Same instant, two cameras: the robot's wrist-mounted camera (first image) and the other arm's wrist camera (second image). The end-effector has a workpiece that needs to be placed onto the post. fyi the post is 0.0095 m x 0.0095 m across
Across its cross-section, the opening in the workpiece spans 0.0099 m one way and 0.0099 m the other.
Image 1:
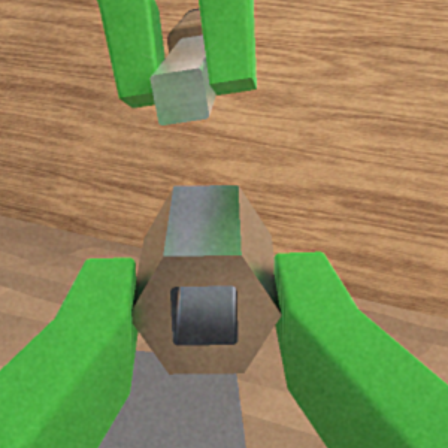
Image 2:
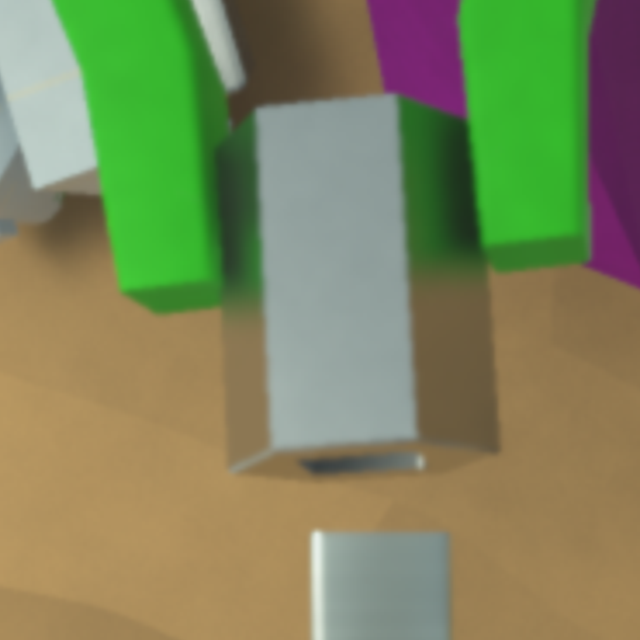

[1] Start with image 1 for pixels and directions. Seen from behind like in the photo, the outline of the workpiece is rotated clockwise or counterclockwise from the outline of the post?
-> clockwise
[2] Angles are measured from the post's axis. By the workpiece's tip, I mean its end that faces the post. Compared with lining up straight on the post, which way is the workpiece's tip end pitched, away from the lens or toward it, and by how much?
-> Toward the lens, 3°
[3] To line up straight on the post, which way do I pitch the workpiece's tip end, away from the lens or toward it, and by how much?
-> Away from the lens, 3°
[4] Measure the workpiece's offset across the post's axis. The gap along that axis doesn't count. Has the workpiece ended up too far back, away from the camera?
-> Yes
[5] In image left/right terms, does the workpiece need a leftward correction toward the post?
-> Yes
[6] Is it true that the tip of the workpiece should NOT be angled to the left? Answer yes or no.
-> yes
